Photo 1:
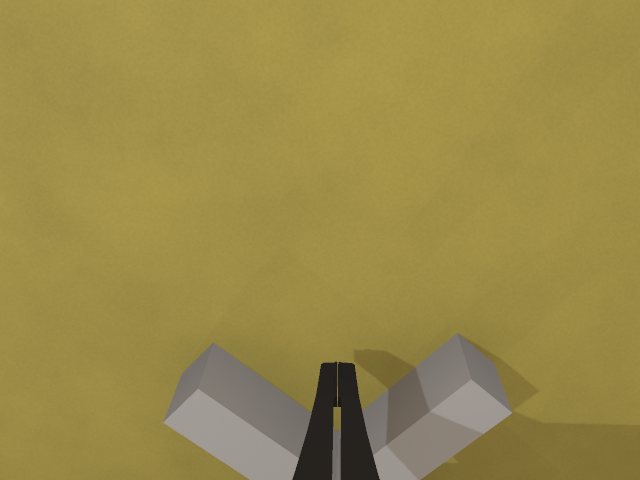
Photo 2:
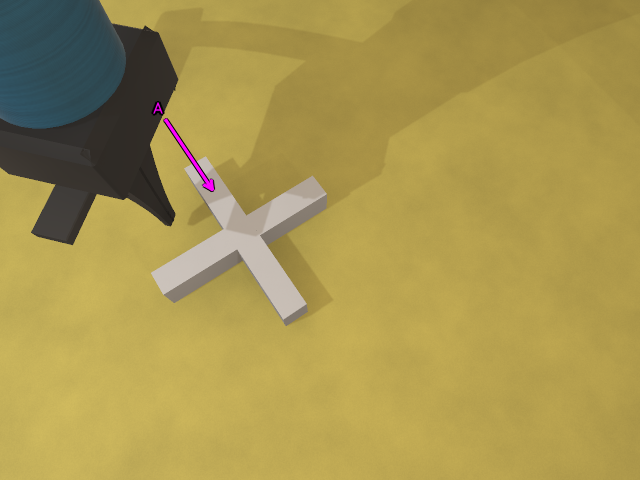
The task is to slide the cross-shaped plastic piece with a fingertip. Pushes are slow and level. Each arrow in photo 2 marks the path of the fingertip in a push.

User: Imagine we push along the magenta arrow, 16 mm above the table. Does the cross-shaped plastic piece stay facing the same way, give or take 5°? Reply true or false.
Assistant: true
